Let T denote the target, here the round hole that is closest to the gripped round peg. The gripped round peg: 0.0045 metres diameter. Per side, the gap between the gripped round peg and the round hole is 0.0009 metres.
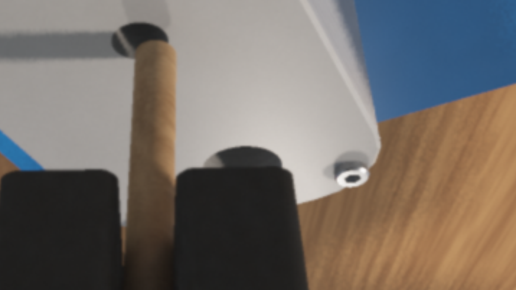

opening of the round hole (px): [139, 41]
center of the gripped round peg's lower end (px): [155, 55]
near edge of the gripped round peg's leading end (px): [155, 40]
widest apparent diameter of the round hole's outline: 57 px
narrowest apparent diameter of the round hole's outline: 37 px
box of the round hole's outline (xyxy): [111, 22, 168, 59]
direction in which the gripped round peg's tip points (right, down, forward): [0.02, -0.77, 0.64]
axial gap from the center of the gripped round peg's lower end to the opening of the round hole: 1.7 mm
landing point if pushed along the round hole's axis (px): [155, 43]
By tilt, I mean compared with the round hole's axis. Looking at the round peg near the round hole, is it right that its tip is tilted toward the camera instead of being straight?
No
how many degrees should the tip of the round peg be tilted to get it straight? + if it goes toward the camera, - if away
+5°
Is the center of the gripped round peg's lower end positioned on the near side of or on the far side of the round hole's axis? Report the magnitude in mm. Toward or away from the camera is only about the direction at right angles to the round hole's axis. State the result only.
0.4 mm to the far side
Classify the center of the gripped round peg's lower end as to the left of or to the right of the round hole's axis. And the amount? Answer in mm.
1.7 mm right
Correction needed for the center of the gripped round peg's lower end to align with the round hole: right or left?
left
